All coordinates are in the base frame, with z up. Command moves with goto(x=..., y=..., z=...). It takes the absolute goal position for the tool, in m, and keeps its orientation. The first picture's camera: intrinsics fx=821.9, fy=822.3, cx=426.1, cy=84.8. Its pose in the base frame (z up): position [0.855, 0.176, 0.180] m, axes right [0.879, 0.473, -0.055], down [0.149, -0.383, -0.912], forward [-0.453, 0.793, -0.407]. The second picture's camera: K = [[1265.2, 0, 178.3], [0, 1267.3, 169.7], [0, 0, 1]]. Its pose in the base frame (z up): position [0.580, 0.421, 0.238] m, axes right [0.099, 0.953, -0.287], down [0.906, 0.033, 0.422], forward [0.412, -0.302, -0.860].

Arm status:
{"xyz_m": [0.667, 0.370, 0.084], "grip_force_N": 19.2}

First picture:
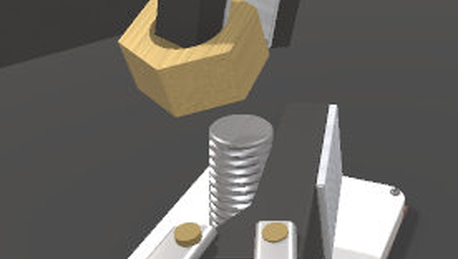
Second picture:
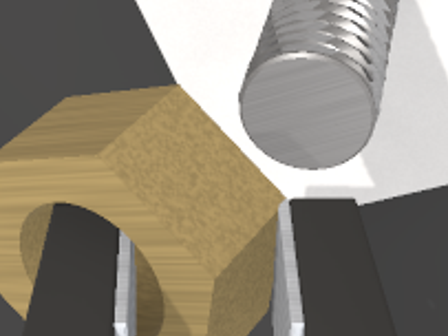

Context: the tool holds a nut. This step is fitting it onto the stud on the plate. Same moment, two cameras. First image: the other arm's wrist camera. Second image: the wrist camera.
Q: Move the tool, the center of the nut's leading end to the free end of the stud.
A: goto(x=0.664, y=0.385, z=0.055)

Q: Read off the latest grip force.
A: 19.2 N
